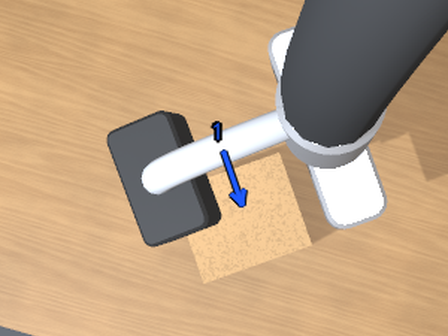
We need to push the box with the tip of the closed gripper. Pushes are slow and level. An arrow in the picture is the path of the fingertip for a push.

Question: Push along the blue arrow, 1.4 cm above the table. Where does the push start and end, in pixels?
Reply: From [223, 152] to [241, 204]

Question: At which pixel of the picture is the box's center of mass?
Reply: [245, 218]

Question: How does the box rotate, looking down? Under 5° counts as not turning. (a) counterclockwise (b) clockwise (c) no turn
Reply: c
